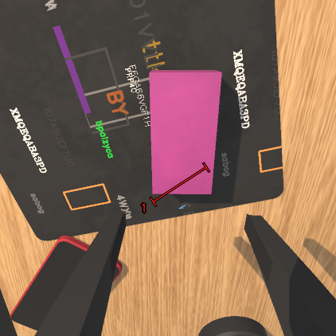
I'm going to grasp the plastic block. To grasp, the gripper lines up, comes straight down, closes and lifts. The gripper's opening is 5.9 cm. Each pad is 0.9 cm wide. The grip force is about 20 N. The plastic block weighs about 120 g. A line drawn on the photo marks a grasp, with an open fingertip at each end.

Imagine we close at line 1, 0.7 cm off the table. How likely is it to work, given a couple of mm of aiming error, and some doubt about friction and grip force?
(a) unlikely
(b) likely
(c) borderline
a
